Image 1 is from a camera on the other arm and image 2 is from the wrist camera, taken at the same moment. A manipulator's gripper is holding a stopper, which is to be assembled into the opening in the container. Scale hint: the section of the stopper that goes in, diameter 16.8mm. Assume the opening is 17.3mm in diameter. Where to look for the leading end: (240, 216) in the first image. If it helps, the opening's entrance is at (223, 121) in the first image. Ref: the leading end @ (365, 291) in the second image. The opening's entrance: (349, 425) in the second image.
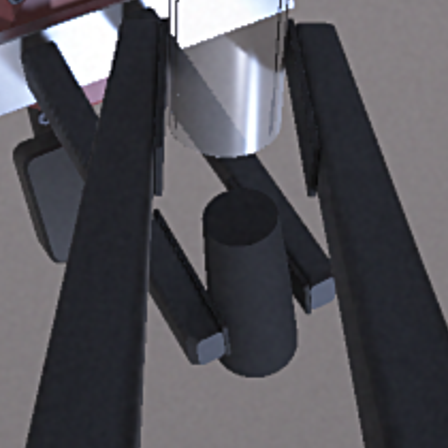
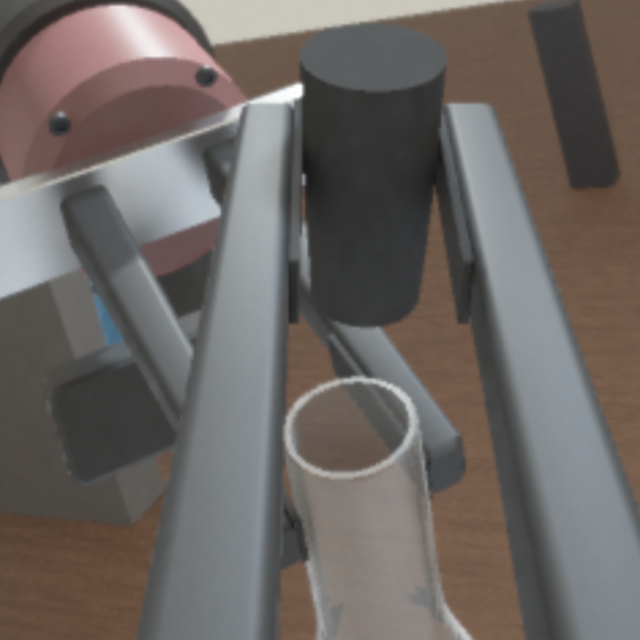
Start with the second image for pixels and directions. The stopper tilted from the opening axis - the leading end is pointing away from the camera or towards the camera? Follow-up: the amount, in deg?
Away, 1 deg

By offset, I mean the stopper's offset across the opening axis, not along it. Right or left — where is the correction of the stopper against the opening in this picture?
Left

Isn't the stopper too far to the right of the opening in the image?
Yes

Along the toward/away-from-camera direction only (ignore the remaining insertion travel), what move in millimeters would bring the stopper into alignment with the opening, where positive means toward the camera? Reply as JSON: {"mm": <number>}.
{"mm": -2.1}

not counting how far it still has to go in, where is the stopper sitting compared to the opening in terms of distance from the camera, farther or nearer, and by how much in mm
nearer, 2.1 mm

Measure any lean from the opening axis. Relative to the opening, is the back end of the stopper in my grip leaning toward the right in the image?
Yes

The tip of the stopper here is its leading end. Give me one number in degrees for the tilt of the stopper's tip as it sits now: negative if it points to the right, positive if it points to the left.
+8°
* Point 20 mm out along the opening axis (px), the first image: (220, 209)
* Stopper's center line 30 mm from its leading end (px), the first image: (253, 321)
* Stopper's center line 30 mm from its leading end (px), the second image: (371, 94)
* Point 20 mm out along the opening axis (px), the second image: (331, 315)
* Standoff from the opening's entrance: 24.9 mm
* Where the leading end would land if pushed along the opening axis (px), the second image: (386, 430)
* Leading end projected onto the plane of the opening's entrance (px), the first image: (245, 108)

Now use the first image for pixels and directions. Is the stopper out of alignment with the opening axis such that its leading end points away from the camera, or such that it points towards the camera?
Towards

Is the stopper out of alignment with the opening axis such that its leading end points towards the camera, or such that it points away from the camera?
Towards
